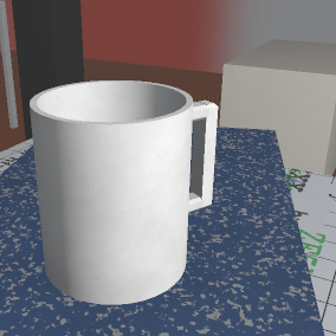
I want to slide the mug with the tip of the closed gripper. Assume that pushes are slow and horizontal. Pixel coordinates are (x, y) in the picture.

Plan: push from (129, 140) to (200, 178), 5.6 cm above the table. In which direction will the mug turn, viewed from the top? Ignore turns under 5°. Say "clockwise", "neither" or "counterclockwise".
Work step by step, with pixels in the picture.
In the picture, it goes mostly right.
The center of mass is at (123, 193). Projected to the push's height, it's at (122, 174).
The push's line passes above the center of mass.
Pushing right, above the center of mass, turns it clockwise.
Answer: clockwise
